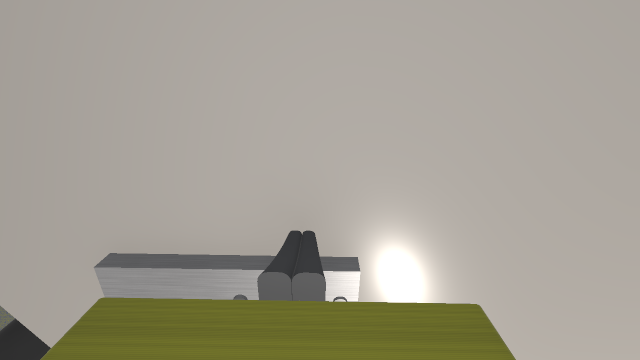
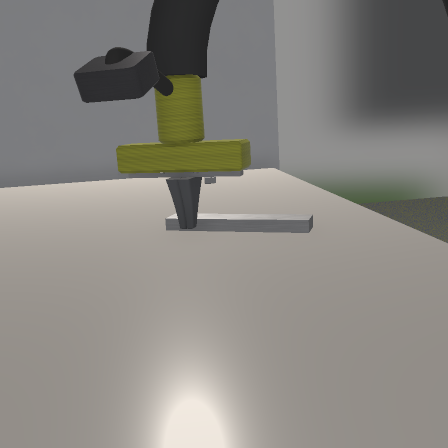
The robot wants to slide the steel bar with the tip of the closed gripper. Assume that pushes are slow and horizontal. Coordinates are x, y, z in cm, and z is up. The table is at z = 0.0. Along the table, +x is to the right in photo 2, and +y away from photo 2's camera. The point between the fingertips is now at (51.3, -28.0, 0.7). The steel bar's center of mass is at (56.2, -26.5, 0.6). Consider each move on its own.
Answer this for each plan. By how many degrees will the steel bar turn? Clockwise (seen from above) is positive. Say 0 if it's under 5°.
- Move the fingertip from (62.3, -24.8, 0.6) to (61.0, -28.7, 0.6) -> 16
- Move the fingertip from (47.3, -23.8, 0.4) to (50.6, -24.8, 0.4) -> 0
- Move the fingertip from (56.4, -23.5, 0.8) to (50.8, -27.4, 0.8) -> -26
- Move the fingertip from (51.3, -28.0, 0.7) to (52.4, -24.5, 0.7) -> 18
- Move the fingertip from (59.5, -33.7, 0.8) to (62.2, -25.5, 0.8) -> -29
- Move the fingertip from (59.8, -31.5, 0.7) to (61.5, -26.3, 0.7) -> -24
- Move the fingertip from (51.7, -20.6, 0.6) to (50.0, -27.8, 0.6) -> -31
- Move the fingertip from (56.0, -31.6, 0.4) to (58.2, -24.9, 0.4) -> -29
